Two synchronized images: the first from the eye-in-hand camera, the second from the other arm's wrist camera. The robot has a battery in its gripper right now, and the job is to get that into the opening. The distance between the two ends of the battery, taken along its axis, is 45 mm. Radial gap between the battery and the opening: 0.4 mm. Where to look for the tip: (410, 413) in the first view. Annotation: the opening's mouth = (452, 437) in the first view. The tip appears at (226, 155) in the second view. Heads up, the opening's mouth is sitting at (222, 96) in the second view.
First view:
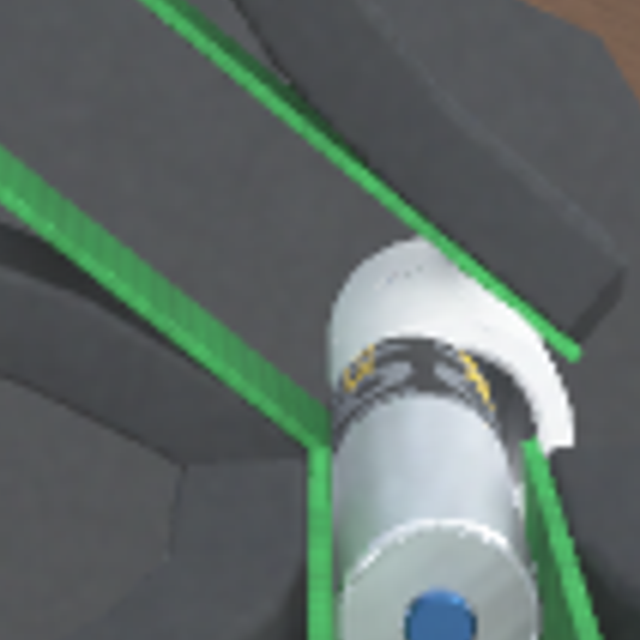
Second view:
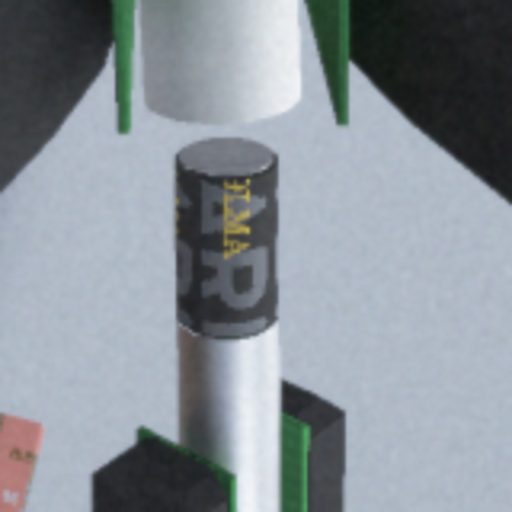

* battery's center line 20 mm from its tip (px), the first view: (421, 495)
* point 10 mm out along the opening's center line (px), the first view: (460, 469)
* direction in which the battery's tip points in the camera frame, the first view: [-0.02, -0.29, 0.96]
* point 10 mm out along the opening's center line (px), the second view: (226, 189)
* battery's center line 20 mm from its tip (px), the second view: (227, 339)
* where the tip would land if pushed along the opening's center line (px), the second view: (224, 109)
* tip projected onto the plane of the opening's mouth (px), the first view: (408, 399)
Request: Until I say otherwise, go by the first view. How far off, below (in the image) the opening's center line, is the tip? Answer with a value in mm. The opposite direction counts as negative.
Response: -3
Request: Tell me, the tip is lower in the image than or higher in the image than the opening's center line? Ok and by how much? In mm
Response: 3 mm higher
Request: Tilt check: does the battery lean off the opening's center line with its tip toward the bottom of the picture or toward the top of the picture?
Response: up
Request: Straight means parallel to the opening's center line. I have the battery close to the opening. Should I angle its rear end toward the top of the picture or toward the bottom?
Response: Top
